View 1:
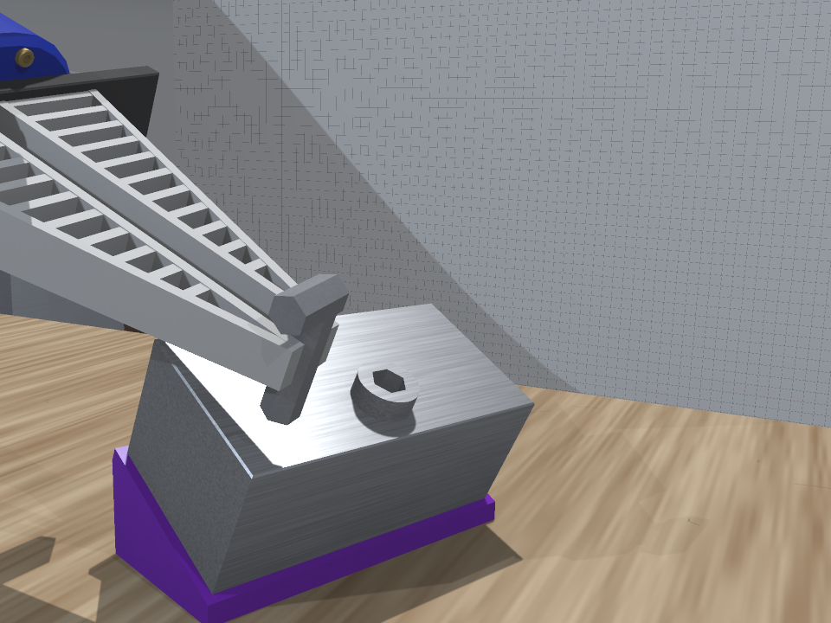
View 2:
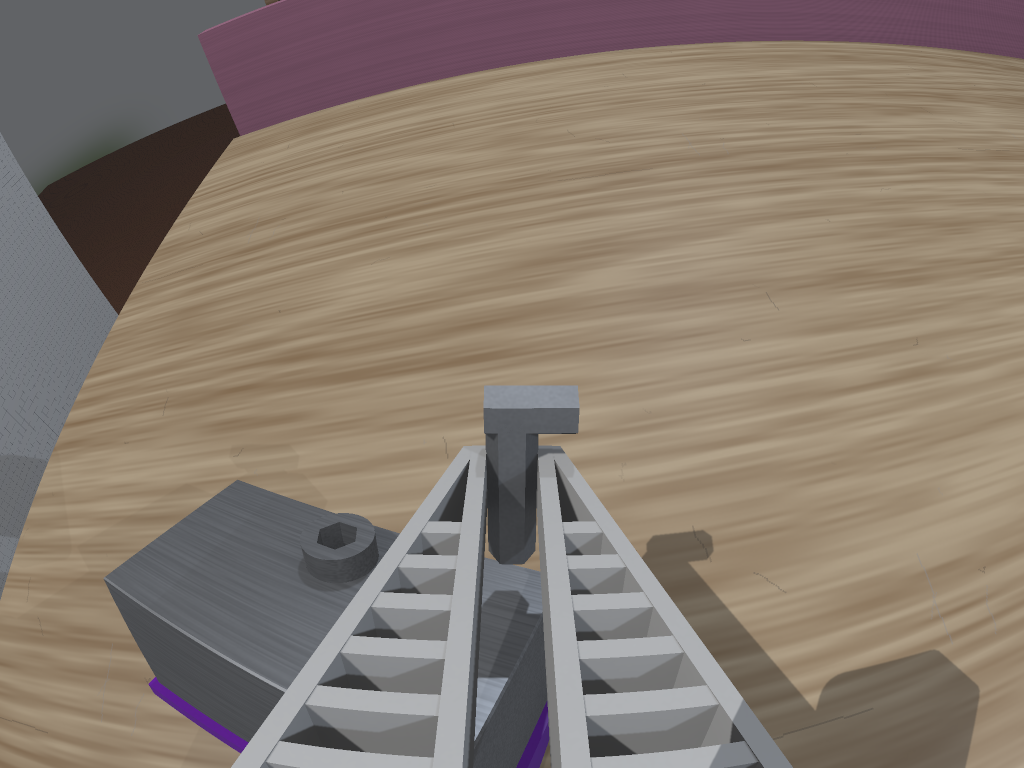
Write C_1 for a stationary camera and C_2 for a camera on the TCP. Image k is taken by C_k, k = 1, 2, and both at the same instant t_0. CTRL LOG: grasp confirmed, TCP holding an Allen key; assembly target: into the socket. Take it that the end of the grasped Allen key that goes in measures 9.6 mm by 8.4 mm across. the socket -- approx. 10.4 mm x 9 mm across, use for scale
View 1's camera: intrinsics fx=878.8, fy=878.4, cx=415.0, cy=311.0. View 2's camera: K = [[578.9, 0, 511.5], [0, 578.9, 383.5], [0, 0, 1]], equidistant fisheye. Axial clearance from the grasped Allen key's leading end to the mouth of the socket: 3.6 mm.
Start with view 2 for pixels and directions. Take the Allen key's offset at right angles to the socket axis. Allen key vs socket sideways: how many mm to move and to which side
37.3 mm, left
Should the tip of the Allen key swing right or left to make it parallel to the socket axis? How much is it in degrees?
0 deg
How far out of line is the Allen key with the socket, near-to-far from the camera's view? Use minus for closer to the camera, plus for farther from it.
-16.6 mm
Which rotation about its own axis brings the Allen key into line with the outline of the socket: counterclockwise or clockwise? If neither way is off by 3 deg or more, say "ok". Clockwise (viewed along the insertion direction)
clockwise
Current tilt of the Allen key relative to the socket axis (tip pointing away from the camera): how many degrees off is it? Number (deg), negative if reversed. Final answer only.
0
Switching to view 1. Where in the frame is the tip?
(279, 413)
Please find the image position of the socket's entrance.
(389, 380)
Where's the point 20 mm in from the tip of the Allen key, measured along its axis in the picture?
(302, 345)
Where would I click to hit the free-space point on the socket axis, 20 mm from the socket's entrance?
(413, 321)
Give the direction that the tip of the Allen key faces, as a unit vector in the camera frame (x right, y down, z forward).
[-0.33, 0.81, 0.49]
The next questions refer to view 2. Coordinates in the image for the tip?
(512, 552)
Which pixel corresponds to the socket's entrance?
(337, 535)
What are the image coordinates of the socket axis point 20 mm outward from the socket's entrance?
(322, 460)
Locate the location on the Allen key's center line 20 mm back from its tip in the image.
(512, 471)
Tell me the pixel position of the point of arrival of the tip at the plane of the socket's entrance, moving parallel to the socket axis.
(512, 565)
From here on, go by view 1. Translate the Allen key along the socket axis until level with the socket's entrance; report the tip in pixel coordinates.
(275, 424)
